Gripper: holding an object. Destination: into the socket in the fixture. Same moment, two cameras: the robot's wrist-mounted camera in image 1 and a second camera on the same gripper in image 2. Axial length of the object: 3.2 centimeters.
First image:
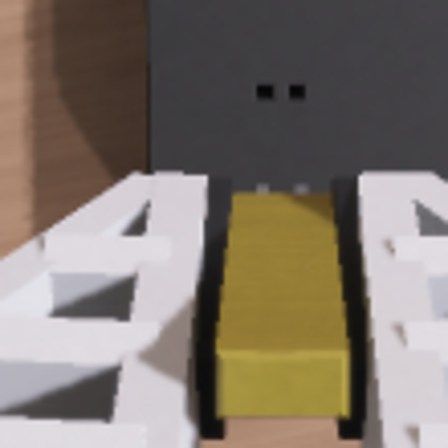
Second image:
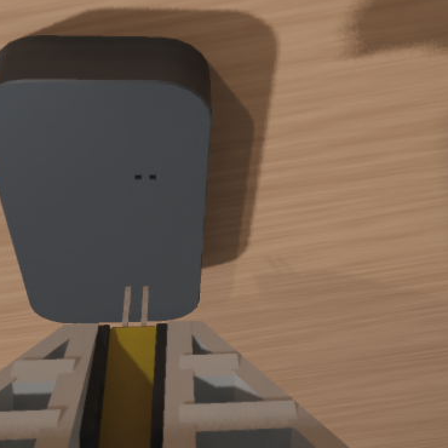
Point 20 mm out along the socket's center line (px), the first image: (280, 159)

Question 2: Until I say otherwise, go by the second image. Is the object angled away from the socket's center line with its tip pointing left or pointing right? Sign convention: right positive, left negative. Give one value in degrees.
0

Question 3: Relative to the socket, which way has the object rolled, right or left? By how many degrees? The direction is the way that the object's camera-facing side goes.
0°

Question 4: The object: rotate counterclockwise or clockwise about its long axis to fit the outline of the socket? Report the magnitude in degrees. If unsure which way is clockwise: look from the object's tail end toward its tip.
0°
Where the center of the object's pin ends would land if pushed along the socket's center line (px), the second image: (145, 170)
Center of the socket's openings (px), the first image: (280, 92)
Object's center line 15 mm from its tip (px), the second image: (128, 406)
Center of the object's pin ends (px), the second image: (137, 287)
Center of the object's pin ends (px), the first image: (282, 190)
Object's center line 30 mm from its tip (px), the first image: (281, 367)

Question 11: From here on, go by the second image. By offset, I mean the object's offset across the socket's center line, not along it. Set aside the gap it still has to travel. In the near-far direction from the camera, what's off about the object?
It's too near the camera.

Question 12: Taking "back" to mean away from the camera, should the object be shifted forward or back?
back
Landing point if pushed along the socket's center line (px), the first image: (282, 116)
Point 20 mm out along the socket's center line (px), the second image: (138, 291)
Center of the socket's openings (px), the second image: (146, 177)

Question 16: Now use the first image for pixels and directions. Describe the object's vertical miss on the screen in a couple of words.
Too far down
